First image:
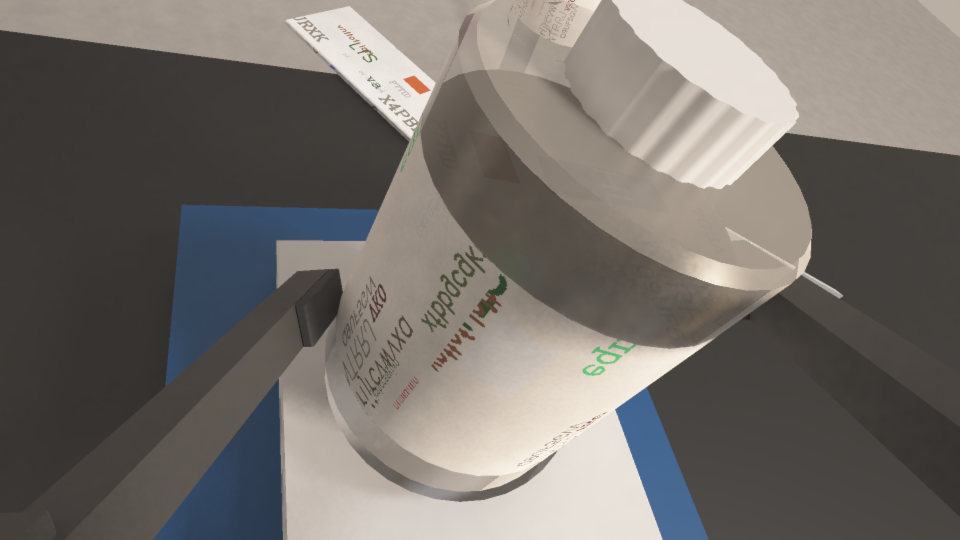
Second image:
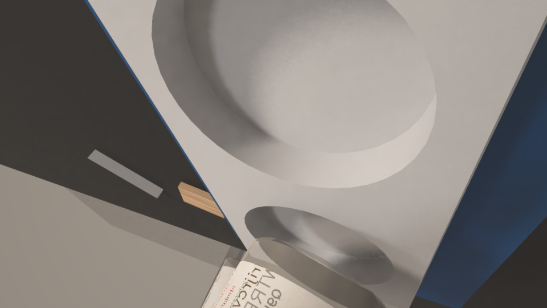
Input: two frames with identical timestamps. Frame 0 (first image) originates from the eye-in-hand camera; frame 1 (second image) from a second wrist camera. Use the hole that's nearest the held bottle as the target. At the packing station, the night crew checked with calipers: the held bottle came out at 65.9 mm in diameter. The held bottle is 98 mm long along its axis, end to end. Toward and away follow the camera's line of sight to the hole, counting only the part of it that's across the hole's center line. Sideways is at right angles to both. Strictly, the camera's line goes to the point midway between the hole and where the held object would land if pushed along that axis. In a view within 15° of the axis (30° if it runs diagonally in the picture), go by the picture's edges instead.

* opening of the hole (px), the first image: (455, 367)
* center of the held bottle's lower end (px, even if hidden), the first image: (448, 366)
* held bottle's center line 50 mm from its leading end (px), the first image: (541, 250)
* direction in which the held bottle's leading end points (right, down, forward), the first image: [-0.42, 0.59, 0.69]
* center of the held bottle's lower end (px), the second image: (317, 277)
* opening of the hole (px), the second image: (313, 249)
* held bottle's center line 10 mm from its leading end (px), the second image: (307, 298)
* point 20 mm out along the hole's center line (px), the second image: (300, 289)
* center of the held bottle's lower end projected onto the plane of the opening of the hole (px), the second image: (326, 248)
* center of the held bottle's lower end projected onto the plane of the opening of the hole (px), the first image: (436, 387)
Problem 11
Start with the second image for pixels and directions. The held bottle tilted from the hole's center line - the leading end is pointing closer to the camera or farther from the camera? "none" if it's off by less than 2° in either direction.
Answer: closer
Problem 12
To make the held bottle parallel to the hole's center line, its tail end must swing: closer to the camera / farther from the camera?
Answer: closer
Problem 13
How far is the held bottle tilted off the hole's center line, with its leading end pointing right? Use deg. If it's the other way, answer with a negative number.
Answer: +8
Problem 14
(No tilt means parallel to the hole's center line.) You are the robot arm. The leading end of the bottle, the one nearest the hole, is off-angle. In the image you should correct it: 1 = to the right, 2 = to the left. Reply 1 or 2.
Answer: 2
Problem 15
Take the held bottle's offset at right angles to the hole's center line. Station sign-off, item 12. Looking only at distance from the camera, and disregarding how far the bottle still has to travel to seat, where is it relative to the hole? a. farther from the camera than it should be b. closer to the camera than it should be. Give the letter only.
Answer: b
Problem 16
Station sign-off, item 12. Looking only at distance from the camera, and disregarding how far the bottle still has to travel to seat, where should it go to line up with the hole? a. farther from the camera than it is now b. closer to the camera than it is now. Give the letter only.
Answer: a
